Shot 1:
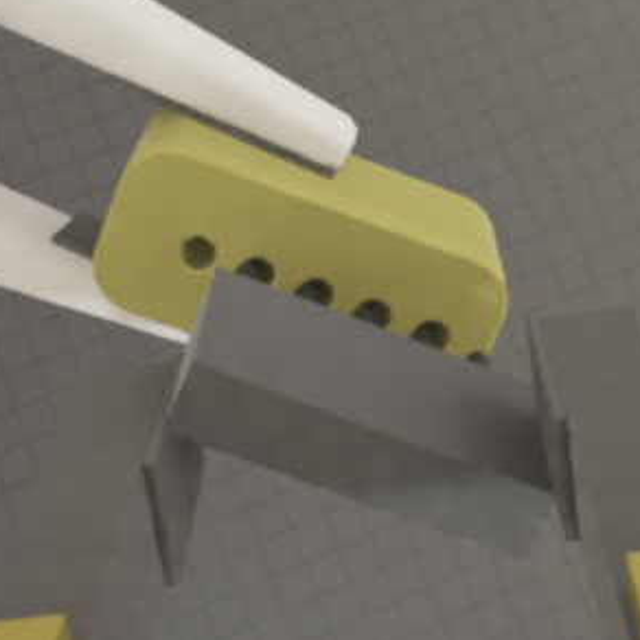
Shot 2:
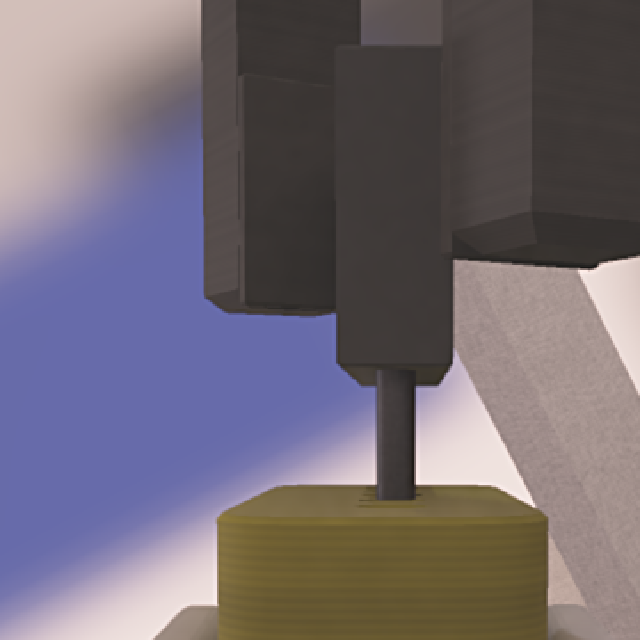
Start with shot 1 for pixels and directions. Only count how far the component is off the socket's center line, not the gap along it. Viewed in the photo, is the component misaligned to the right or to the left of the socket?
Right
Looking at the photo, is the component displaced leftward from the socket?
No
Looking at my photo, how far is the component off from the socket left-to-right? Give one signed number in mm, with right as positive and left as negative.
+6.1 mm
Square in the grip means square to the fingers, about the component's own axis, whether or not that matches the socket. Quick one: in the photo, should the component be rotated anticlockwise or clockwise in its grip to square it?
It should be rotated anticlockwise in its grip.
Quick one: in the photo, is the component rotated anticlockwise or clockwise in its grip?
It's rotated clockwise in its grip.
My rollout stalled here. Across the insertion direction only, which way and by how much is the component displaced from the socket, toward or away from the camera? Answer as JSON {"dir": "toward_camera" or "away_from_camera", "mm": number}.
{"dir": "away_from_camera", "mm": 2.7}
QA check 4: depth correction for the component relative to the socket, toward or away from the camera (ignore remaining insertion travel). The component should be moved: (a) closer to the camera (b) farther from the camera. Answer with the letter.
a
